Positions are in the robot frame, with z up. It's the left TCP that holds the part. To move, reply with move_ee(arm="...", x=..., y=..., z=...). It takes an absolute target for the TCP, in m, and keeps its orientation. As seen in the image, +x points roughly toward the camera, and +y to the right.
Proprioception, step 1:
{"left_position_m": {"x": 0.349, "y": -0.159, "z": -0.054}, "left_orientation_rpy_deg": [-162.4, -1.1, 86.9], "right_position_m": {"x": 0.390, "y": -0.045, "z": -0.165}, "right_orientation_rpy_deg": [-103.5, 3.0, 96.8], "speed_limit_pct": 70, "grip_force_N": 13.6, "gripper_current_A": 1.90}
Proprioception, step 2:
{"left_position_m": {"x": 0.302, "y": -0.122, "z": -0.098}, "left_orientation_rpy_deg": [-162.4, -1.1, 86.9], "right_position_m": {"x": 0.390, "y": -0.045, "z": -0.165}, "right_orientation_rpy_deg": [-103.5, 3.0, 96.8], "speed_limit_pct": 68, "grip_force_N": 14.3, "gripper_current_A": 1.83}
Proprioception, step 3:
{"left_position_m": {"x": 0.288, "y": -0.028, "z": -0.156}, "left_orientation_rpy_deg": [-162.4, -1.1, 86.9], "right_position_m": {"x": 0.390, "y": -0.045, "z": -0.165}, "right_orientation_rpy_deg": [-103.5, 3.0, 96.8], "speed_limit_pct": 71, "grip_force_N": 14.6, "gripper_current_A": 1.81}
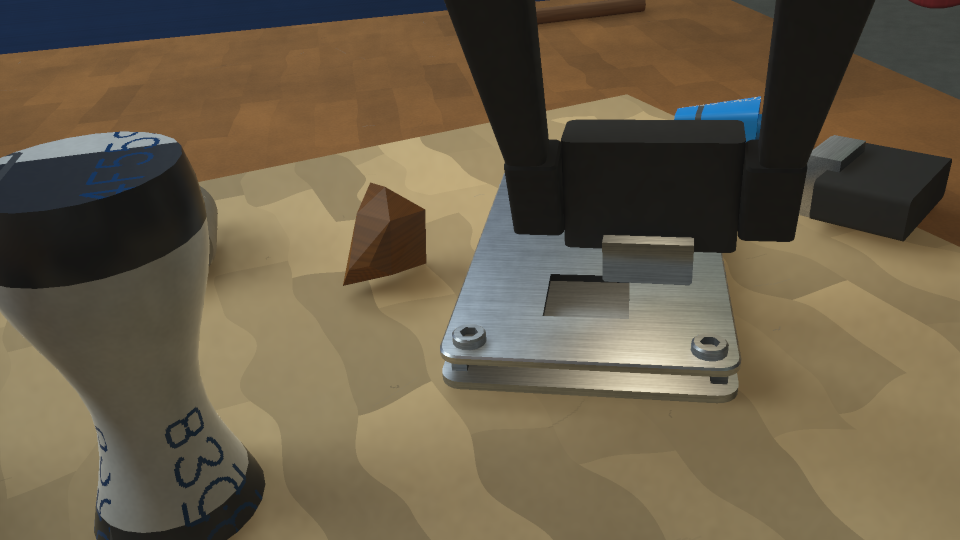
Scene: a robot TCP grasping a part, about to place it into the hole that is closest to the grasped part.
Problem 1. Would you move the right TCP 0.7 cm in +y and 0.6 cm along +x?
move_ee(arm="right", x=0.396, y=-0.038, z=-0.165)

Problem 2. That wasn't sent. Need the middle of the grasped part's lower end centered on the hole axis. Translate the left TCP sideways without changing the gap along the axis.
move_ee(arm="left", x=0.287, y=-0.040, z=-0.156)
